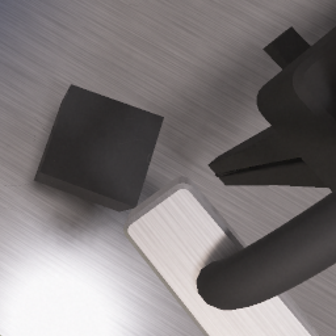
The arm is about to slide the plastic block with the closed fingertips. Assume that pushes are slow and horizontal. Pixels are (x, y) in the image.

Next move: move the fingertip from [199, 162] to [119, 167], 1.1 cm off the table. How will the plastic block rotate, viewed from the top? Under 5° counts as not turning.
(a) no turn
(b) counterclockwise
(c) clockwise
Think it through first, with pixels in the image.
In the image, it goes mostly left.
The center of mass is at [95, 150].
The push's line passes below the center of mass.
Pushing left, below the center of mass, turns it clockwise.
Answer: c
